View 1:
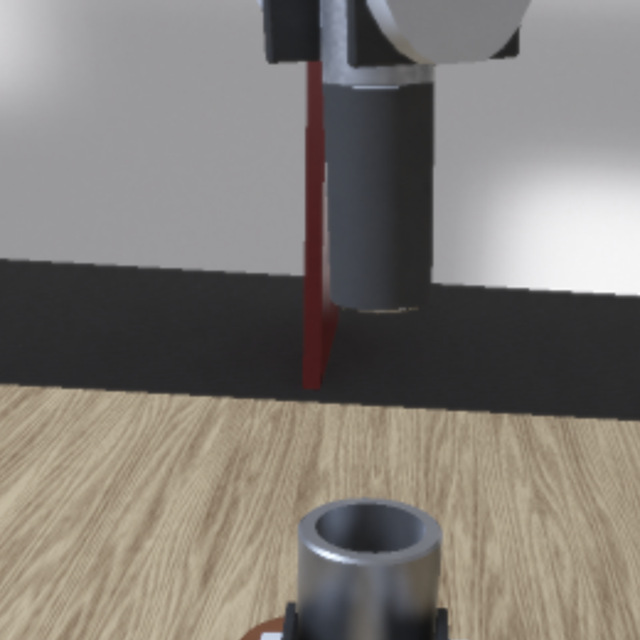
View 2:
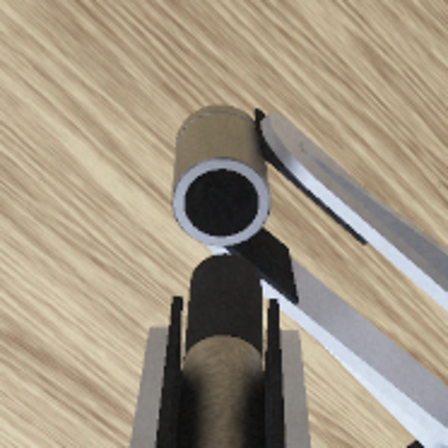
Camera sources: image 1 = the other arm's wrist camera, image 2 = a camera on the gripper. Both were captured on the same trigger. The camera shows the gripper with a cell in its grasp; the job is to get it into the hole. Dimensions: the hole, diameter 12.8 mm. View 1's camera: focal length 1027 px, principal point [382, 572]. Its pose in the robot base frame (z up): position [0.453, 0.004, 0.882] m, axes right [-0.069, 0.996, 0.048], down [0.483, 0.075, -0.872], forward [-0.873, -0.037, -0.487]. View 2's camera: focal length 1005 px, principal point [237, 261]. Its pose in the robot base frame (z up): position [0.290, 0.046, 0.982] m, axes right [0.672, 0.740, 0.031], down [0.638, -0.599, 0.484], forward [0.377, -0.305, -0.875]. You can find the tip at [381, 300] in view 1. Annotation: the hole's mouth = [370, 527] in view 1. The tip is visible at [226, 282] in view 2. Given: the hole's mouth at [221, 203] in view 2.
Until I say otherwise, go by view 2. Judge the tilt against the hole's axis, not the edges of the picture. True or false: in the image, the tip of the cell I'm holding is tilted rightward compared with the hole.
True
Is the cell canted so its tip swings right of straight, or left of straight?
Right
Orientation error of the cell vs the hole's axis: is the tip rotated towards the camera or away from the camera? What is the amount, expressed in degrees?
towards, 2.4°
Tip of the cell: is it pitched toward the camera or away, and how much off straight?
Toward, 2.4°
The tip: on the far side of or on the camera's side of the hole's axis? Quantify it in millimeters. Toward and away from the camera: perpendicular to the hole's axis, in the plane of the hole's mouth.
0 mm
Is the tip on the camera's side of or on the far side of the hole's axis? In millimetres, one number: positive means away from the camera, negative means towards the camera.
0
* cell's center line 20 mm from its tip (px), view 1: [378, 87]
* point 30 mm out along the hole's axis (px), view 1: [381, 263]
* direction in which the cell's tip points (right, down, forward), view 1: [0.01, 0.87, 0.49]
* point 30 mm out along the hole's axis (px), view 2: [224, 294]
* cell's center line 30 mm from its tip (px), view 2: [221, 416]
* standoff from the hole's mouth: 26 mm
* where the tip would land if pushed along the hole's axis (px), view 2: [223, 204]
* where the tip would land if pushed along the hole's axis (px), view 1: [371, 528]
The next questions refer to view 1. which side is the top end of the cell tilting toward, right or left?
left
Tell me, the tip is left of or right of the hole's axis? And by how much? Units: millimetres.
0 mm
